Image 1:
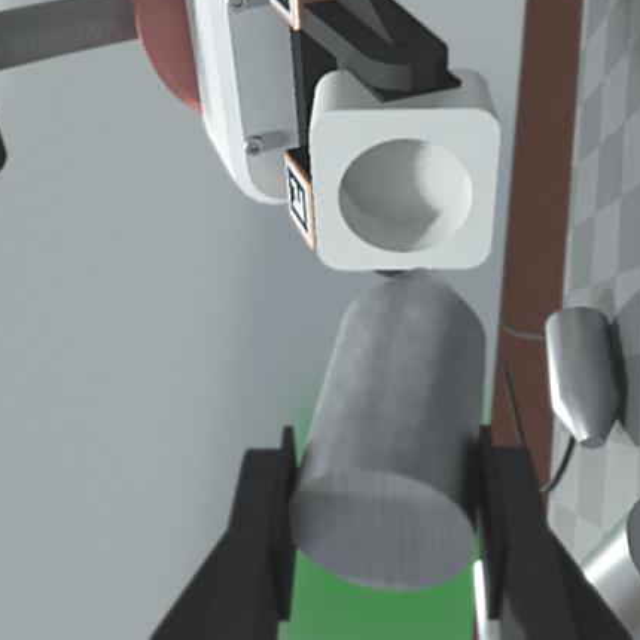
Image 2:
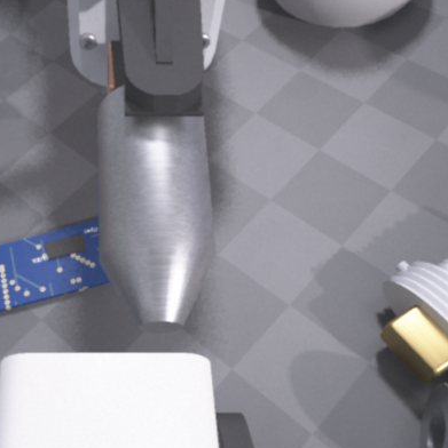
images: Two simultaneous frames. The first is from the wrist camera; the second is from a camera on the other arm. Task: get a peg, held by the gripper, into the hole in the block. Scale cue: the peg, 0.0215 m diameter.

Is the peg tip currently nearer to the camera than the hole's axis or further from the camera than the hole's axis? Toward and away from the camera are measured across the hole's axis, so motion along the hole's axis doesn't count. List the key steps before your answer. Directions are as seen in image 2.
Image 2: tip at (160, 327), hole at (109, 388)
Image 1: tip at (422, 286), hole at (404, 198)
Let g be the gap along the axis, d the offset away from image 2's camera, and s the offset to the right in image 2
s ≈ 9.0 mm
In image 2 it looks 10.6 mm out along the axis: 0.95 g - 0.33 d + 0.02 s = 10.6
In image 1 it looks 2.0 mm across the axis (right is positive): 0.99 d - 0.11 s = 2.0
Solving: g = 12.0 mm, d = 3.0 mm
Answer: Further

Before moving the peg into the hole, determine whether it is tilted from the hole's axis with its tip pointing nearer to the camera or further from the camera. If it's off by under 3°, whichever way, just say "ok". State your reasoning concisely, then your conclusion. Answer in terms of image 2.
Tip at (160, 327)
30 mm back along its center line: (153, 179)
If it were straight, that would be at (153, 192)
The difference has a component of 14.2 px nearer to the camera
At about 3.09 px/mm, that's 14.2 / 3.09 = 4.6 mm
Its rear end leans asin(4.6 / 30) = 9° that way, so its tip points further from the camera
Answer: Further
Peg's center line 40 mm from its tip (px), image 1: (386, 492)
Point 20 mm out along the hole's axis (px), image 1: (408, 271)
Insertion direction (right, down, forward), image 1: [0.01, -0.57, 0.82]
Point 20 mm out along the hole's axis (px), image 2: (108, 281)
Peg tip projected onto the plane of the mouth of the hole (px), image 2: (164, 393)
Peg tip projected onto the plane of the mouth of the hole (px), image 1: (418, 243)
